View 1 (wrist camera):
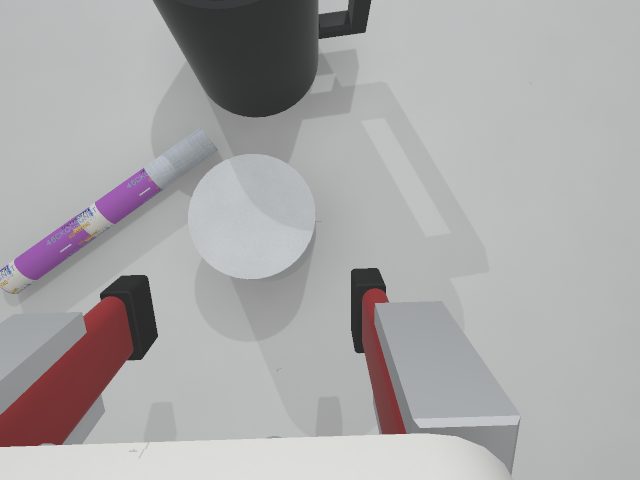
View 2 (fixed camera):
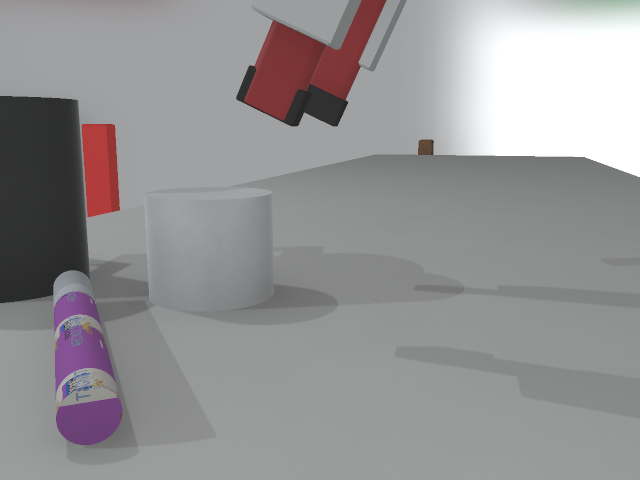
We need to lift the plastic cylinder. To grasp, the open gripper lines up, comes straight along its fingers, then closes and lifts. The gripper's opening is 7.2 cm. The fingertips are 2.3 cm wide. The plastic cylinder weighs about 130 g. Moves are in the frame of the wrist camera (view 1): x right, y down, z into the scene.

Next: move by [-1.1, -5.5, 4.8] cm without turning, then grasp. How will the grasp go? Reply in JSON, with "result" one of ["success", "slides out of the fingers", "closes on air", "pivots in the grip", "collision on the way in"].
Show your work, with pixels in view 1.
Open fingertips: [173, 177] and [320, 173]
Their height above the table: 4.6 cm
Way in: clear.
The fingers overlap it by 1.0 cm from their tips.
Width at the pads: 5.8 cm
Once gripped, the pads press on it about 10° from head-on.
Weight: about 130 g
Center of mass: [259, 224]
The pads can hold that.
Answer: {"result": "success"}
